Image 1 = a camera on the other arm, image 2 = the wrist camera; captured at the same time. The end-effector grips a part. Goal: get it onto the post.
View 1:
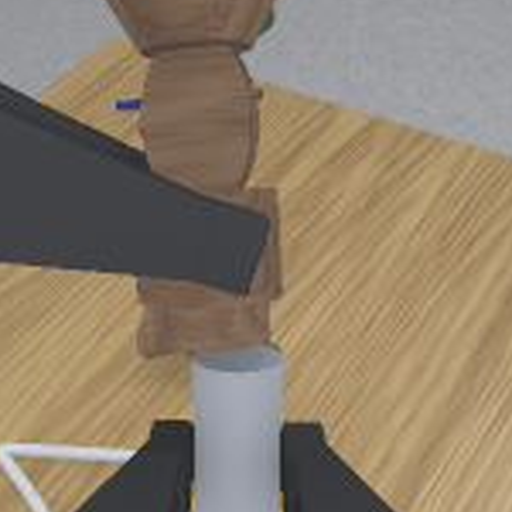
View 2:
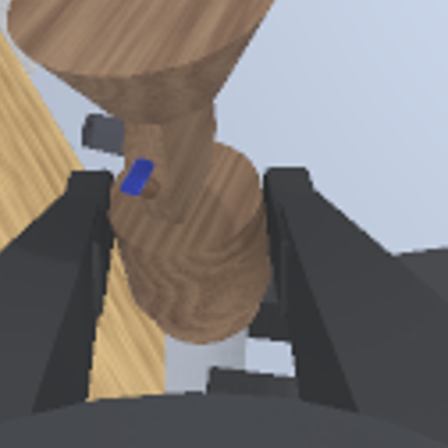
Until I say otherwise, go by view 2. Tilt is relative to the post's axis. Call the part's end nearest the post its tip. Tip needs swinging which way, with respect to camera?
Toward the camera.
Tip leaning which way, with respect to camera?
Away from the camera.
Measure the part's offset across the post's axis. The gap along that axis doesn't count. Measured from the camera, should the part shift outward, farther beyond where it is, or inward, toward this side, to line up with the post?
Outward
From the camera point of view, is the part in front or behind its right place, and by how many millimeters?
In front, 4.7 mm
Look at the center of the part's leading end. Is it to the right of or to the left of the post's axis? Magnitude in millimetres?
left, 0.4 mm
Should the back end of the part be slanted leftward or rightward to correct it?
It should be slanted rightward.
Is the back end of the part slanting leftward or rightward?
It slants leftward.
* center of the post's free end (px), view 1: (237, 356)
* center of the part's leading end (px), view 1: (212, 340)
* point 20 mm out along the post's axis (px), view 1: (238, 254)
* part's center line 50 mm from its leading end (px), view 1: (197, 68)
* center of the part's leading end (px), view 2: (204, 294)
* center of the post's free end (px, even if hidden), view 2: (207, 286)
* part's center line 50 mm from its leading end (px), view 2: (163, 96)
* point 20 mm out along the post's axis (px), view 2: (209, 214)
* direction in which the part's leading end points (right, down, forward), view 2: [0.17, 0.82, 0.55]
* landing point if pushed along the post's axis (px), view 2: (204, 306)
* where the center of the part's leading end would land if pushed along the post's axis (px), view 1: (212, 356)
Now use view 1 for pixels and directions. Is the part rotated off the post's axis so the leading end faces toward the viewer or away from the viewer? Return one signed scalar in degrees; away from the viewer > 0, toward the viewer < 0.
-8
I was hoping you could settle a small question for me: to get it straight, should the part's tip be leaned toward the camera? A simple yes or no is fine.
No
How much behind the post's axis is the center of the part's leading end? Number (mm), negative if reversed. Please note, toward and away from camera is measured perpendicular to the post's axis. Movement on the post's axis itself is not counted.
0.1
